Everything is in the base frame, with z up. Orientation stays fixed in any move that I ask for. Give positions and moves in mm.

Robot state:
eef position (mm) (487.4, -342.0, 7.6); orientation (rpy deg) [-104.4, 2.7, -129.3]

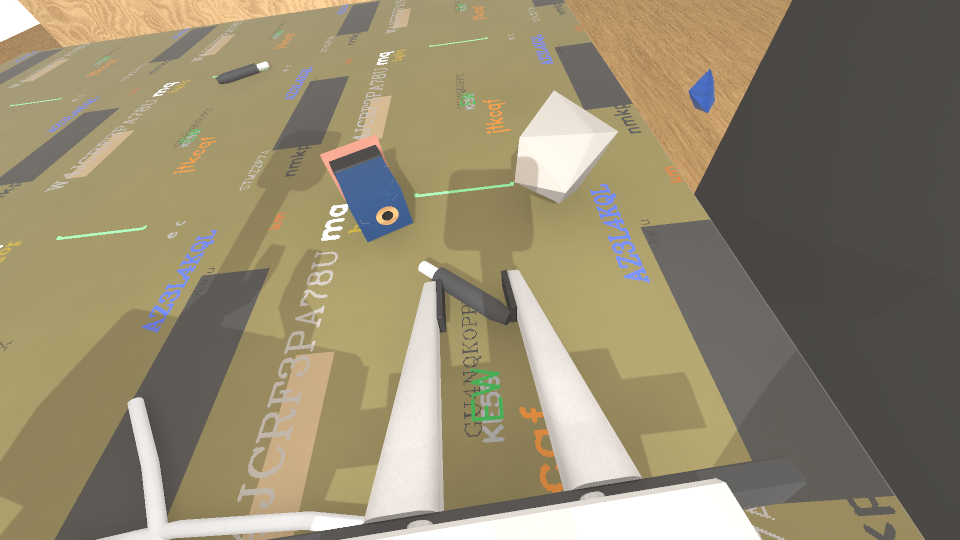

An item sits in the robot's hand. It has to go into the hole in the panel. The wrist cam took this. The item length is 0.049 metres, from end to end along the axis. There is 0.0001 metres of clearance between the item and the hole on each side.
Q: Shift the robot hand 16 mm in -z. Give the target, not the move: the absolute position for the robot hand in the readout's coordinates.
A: (487.4, -342.0, -8.4)
